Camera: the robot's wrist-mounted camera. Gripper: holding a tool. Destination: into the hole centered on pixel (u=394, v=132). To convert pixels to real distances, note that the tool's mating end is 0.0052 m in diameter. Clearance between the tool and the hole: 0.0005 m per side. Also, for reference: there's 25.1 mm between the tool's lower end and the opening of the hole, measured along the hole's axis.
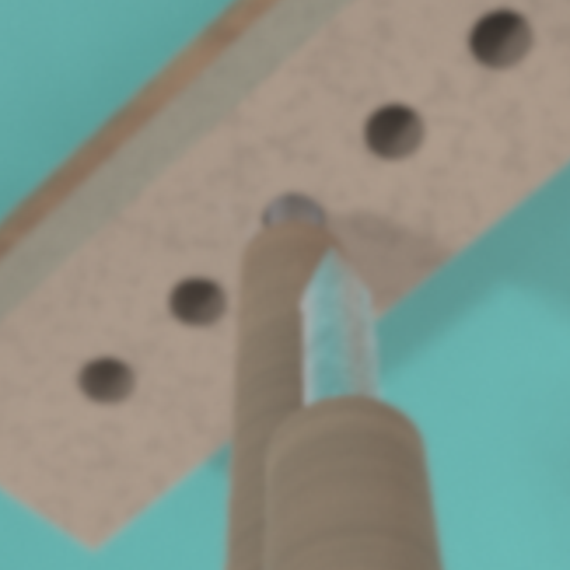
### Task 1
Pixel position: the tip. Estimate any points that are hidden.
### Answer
(332, 252)

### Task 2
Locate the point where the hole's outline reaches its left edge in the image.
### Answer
(363, 136)

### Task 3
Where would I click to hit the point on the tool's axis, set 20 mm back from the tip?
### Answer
(342, 403)

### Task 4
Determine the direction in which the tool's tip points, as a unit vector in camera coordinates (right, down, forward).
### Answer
[-0.09, -0.48, 0.88]

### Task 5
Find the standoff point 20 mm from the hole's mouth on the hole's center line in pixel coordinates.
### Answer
(412, 233)

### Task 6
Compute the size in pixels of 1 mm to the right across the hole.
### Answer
10.2

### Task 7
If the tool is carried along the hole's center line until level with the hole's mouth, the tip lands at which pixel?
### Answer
(323, 120)

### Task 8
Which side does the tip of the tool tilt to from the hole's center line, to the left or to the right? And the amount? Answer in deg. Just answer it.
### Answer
0°

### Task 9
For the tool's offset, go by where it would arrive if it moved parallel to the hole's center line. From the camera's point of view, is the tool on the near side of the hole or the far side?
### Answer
The near side.
